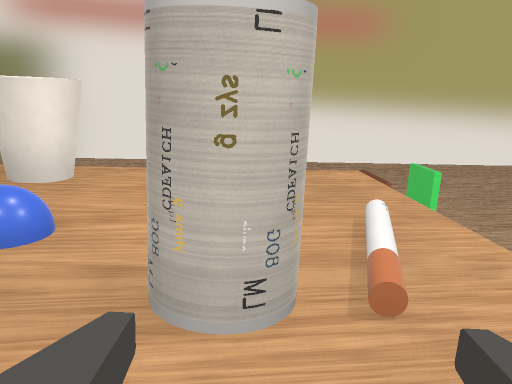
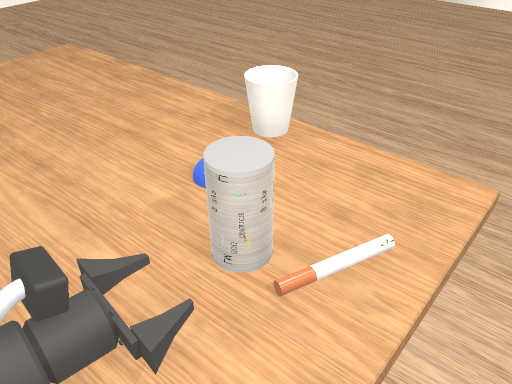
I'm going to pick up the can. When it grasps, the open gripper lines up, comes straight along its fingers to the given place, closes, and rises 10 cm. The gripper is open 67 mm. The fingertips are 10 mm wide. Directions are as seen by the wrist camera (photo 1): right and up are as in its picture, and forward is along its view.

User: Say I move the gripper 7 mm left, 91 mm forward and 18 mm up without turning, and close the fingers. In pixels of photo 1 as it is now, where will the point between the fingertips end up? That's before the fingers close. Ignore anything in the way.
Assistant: (258, 222)

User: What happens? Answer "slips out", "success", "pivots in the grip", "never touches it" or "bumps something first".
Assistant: bumps something first

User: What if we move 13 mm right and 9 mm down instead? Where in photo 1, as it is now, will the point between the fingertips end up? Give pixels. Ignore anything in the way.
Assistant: (359, 383)

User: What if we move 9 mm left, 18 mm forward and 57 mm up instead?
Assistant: (253, 84)

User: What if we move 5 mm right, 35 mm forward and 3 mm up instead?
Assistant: (302, 287)

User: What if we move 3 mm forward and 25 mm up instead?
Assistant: (295, 219)

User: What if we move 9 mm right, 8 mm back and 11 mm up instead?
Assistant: (347, 297)
